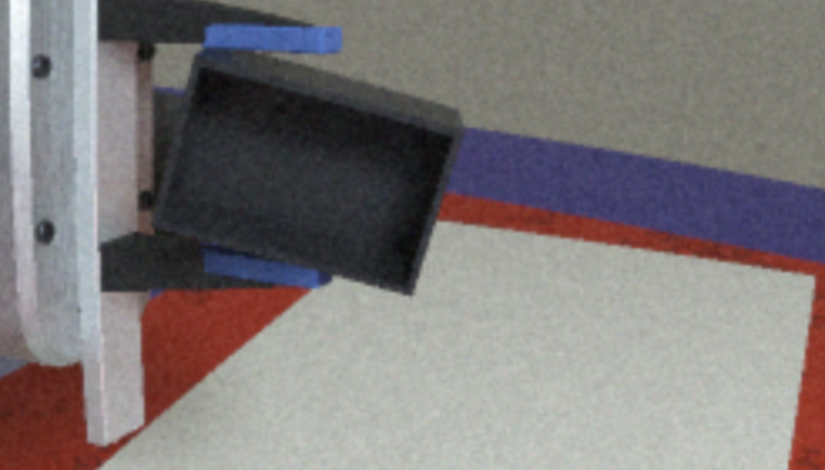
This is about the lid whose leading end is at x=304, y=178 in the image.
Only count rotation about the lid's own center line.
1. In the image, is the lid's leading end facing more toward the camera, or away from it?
toward

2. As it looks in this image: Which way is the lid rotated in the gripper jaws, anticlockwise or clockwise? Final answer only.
clockwise

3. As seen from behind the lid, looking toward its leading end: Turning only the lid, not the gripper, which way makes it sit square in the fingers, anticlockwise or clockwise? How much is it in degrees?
15 degrees clockwise
